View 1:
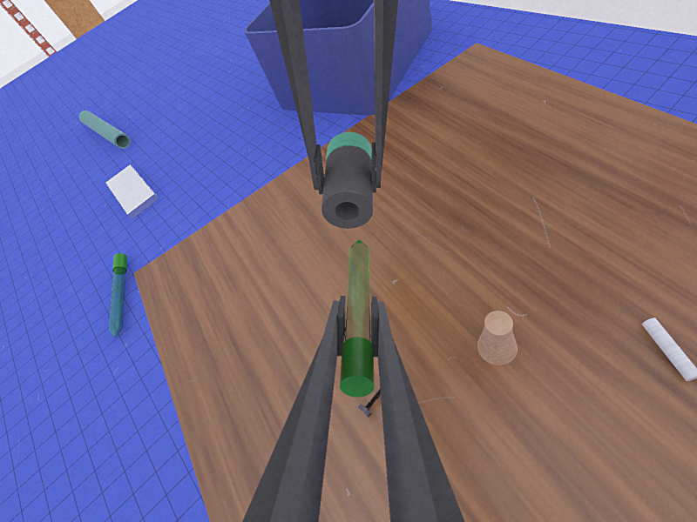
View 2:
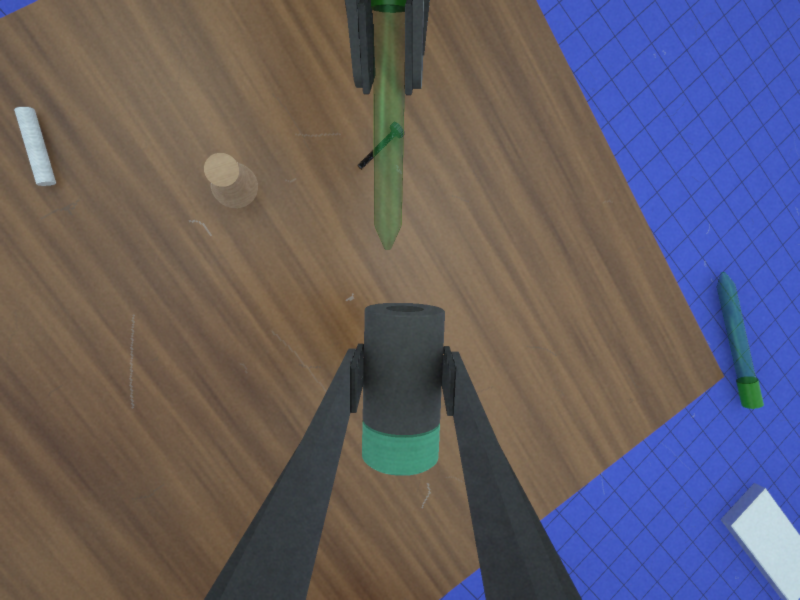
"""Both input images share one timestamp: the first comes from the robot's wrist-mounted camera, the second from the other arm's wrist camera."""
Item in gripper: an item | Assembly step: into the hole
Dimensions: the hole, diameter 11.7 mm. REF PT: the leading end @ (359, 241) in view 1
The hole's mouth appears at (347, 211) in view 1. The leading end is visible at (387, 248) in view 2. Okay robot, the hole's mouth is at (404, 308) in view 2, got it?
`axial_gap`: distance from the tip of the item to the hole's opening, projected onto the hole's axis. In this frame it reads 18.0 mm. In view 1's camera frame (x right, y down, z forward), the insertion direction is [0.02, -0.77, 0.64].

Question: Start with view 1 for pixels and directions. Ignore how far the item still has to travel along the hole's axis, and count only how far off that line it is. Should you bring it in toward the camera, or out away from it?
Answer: In toward the camera
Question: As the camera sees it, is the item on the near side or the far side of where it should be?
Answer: the far side
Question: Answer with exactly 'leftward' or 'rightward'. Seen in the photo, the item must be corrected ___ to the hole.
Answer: leftward
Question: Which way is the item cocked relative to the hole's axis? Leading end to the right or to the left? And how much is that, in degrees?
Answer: right, 1°
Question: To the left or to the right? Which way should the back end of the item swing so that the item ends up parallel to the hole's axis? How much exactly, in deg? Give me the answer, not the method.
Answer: right, 1°
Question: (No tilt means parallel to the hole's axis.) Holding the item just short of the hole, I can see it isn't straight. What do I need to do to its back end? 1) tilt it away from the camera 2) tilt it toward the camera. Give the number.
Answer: 1
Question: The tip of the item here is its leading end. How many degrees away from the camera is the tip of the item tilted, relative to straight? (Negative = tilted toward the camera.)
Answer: 15°
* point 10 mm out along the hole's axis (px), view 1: (346, 226)
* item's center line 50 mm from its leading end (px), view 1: (358, 320)
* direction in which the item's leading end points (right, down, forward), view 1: [0.03, -0.58, 0.81]
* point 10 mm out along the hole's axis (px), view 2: (406, 276)
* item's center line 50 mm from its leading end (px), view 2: (389, 64)
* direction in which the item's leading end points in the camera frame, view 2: [-0.02, 0.92, 0.39]
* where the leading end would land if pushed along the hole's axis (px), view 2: (386, 306)
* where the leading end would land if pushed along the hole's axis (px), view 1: (359, 213)
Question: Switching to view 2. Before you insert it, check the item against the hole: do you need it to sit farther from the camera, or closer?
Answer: Closer
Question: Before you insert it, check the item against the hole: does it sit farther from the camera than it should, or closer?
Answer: Farther
